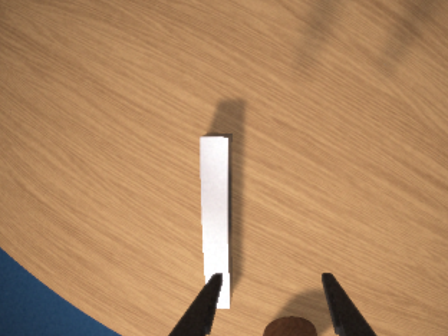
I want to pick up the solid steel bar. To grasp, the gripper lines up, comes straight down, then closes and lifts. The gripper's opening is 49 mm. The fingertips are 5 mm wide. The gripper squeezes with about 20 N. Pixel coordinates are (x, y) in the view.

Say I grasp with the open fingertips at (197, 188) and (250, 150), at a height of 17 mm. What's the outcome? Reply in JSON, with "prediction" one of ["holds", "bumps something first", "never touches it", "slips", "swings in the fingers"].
{"prediction": "swings in the fingers"}
